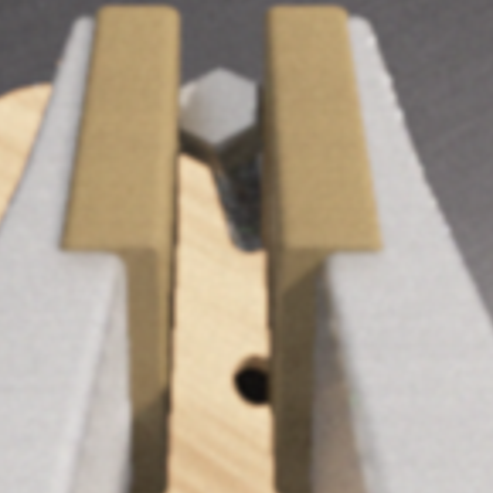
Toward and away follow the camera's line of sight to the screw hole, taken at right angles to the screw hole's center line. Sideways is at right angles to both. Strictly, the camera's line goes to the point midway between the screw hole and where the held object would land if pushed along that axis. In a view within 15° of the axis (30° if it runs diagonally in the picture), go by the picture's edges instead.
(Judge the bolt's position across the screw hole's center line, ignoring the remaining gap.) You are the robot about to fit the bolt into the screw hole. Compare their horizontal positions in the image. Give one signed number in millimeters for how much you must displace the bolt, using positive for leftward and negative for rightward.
-6 mm
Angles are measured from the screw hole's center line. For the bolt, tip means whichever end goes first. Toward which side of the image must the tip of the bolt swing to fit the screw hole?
Left
